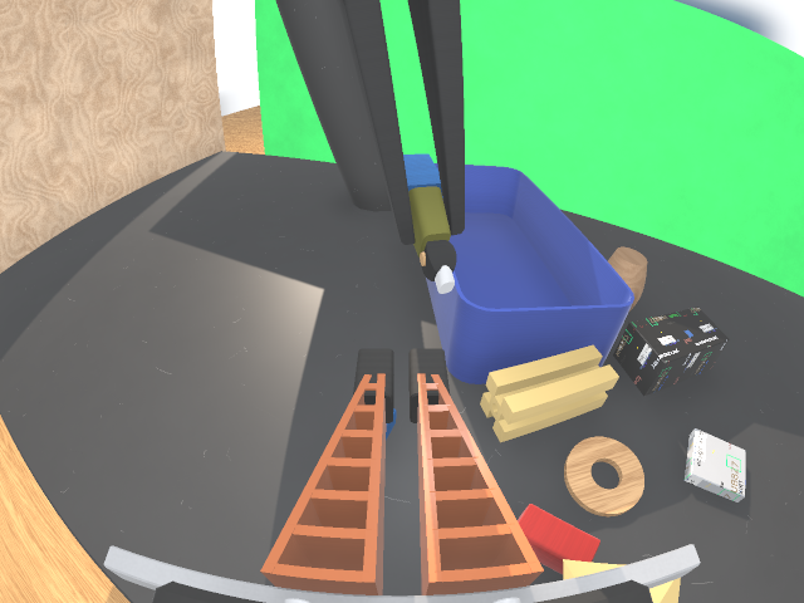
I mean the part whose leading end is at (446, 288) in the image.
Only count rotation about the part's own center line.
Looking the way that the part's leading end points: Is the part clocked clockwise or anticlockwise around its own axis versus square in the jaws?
Anticlockwise
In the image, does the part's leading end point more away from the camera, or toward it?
Toward
